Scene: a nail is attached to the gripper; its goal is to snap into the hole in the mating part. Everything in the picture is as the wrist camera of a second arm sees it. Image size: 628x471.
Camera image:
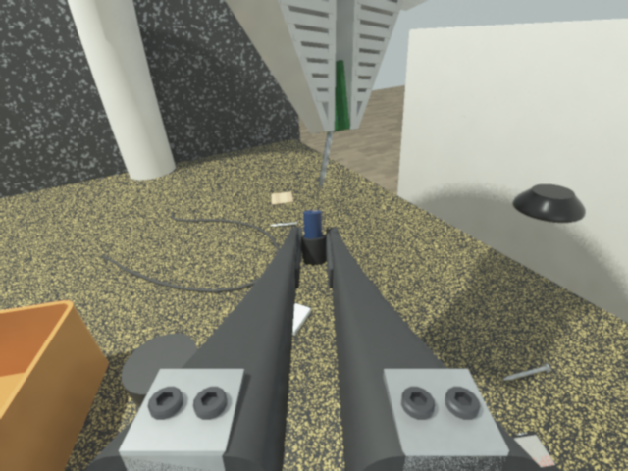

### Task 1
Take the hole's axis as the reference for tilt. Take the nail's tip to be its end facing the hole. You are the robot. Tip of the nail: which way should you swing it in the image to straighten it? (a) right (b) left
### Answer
a

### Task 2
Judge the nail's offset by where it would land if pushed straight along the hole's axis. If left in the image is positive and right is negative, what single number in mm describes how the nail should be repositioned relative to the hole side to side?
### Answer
+4 mm

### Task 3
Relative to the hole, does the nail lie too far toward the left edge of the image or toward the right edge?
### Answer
It lies too far toward the right edge.
